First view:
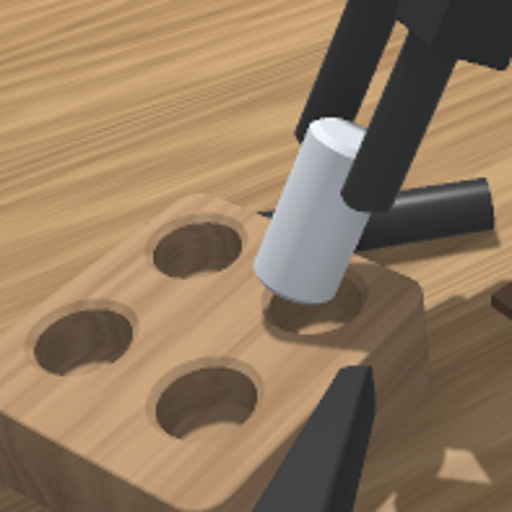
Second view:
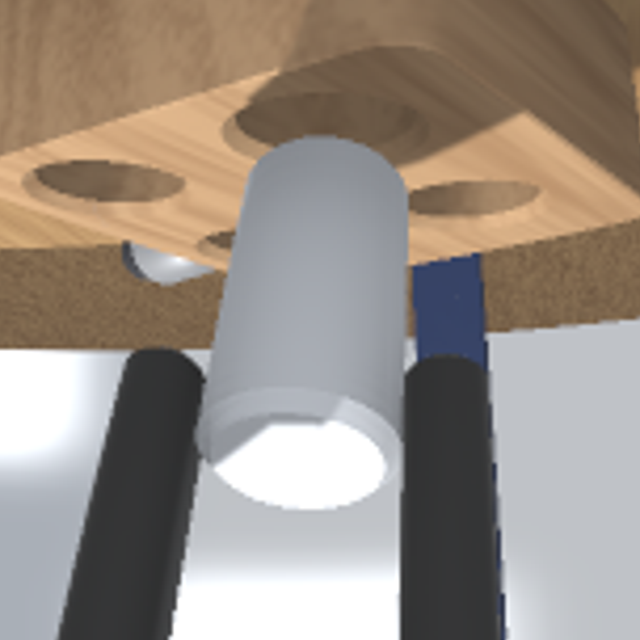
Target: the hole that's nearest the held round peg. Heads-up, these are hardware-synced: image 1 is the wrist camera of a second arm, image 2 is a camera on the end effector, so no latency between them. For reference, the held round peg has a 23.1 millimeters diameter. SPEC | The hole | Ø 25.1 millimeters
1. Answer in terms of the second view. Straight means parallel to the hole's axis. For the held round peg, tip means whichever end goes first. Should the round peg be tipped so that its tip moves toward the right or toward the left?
Its tip should move toward the left.

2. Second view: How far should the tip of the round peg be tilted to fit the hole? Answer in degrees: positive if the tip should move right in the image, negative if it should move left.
-5°

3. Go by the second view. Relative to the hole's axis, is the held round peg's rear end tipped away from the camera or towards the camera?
towards

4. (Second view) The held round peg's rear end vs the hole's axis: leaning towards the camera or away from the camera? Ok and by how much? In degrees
towards, 31°

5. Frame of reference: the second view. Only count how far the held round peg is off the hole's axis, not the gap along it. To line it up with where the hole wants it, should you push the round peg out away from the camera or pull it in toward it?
Pull in

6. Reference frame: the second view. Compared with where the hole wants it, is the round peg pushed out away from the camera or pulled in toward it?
Pushed out
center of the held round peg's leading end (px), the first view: (292,284)
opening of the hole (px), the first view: (314,296)
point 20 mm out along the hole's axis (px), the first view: (305,241)
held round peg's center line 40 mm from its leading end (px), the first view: (346,155)
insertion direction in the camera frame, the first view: [-0.01, 0.76, 0.65]
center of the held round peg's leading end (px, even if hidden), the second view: (327,192)
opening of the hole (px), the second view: (325,134)
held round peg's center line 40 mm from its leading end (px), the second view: (301,422)
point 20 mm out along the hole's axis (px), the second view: (328,275)
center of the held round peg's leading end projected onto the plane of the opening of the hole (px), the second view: (326,148)
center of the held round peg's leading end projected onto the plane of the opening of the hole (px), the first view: (295,302)

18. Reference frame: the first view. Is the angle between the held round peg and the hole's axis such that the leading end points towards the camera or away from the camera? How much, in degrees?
towards, 11°

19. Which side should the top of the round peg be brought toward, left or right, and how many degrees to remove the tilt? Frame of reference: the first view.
Left, 29°

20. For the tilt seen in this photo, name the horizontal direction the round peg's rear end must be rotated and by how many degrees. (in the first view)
Left, 29°
